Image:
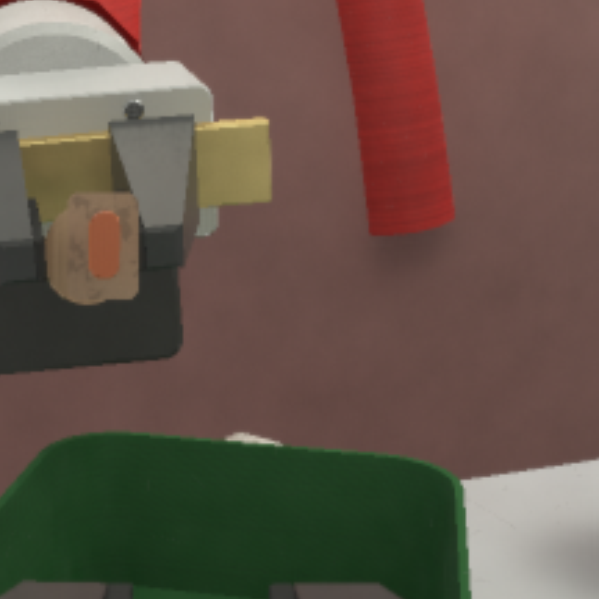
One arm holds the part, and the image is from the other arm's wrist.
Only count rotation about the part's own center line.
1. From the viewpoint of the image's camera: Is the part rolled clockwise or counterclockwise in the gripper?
Clockwise
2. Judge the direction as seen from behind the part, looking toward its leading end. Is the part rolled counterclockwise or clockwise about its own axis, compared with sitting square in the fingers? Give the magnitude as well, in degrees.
Counterclockwise, 6°
